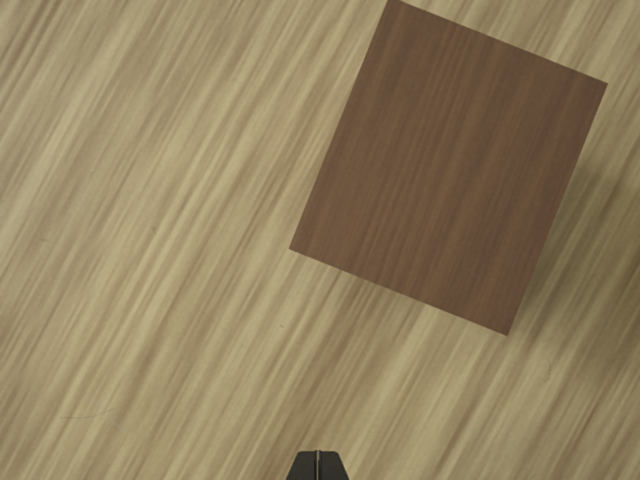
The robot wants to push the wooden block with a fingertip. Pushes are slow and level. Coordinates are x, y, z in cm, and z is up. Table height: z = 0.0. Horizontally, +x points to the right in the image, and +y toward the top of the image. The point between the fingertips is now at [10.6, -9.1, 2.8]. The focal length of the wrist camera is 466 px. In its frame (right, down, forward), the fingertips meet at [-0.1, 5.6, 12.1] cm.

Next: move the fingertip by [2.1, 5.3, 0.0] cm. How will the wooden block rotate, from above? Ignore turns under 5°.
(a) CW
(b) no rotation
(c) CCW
b

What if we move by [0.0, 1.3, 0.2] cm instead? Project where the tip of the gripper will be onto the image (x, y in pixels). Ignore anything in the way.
[317, 408]
